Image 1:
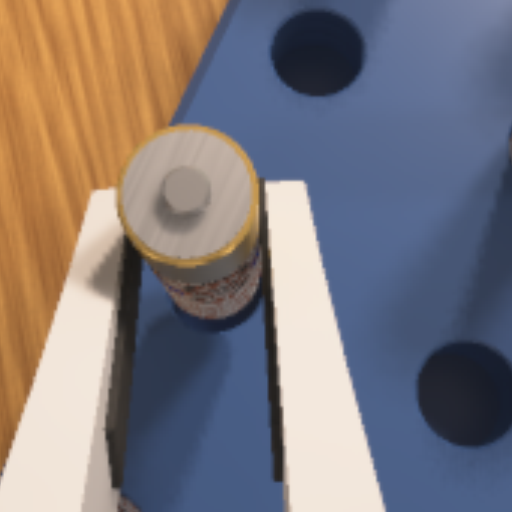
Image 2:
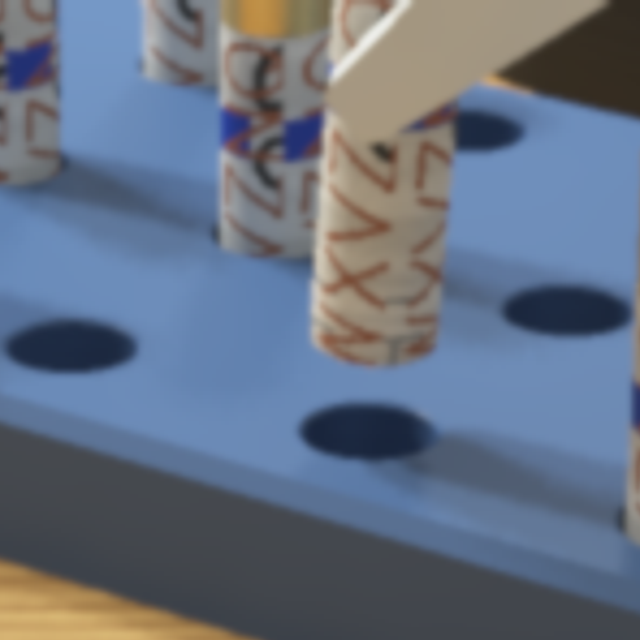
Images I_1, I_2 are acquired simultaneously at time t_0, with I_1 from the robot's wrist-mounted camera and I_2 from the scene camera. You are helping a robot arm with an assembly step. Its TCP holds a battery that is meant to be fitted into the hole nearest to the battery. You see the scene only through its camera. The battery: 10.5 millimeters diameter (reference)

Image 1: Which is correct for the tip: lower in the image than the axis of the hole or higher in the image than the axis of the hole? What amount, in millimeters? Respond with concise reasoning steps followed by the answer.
Tip at (212, 270), hole at (214, 281)
Gap along the axis ≈ 7.9 mm
Pushed straight in, it lands at (215, 283)
Its miss has a component of 1.3 px down in the image
Scale that way ≈ 8.63 px/mm
Offset = 1.3 / 8.63 = 0.2 mm
Answer: lower, 0.2 mm

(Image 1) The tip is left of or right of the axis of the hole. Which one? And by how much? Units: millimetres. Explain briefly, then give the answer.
Tip at (212, 270), hole at (214, 281)
Gap along the axis ≈ 7.9 mm
Pushed straight in, it lands at (215, 283)
Its miss has a component of 0.6 px right
Scale that way ≈ 8.63 px/mm
Offset = 0.6 / 8.63 = 0.1 mm
Answer: right, 0.1 mm

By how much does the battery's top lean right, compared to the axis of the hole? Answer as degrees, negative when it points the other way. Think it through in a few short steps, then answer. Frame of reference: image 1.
Tip at (212, 270)
30 mm back along its center line: (197, 225)
If it were straight, that would be at (197, 205)
The difference has a component of 0.0 px right
At about 11.83 px/mm, that's 0.0 / 11.83 = 0.0 mm
Its top leans asin(0.0 / 30) = 0° that way
Answer: 0

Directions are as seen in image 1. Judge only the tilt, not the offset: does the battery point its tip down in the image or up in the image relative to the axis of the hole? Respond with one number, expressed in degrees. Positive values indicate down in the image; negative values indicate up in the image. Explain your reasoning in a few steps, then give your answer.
Tip at (212, 270)
30 mm back along its center line: (197, 225)
If it were straight, that would be at (197, 205)
The difference has a component of 19.9 px down in the image
At about 11.6 px/mm, that's 19.9 / 11.6 = 1.7 mm
Its top leans asin(1.7 / 30) = 3° that way, so its tip points up in the image
Answer: -3
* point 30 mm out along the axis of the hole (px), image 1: (201, 224)
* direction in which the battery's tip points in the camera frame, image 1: [0.03, 0.28, 0.96]
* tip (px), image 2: (373, 343)
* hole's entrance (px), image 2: (369, 430)
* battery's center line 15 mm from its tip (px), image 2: (386, 174)
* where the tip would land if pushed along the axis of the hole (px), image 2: (371, 430)
